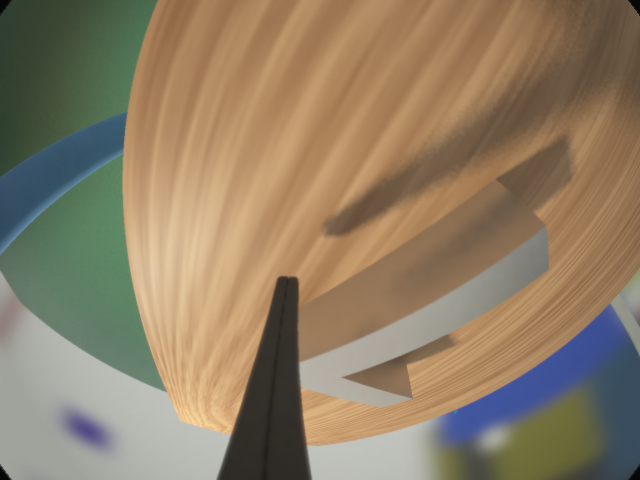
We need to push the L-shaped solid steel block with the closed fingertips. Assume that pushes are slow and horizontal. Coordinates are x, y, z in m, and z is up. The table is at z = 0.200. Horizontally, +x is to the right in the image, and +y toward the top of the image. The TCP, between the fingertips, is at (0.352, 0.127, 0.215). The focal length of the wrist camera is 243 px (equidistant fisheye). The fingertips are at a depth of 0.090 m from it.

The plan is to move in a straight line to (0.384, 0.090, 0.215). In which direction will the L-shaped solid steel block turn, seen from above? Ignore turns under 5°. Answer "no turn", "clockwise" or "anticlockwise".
no turn

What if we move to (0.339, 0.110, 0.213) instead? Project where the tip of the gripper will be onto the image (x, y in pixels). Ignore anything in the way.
(264, 302)
